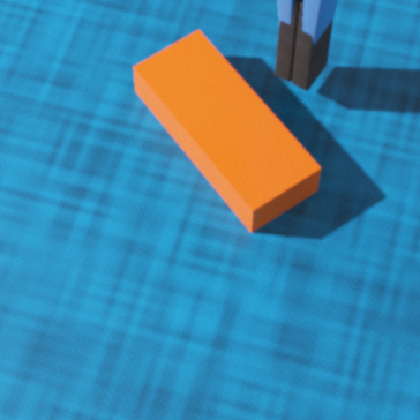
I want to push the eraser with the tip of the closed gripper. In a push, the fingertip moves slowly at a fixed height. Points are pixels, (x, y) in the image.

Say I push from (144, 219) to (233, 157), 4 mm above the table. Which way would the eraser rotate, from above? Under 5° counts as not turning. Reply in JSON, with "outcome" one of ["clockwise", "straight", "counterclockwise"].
{"outcome": "counterclockwise"}
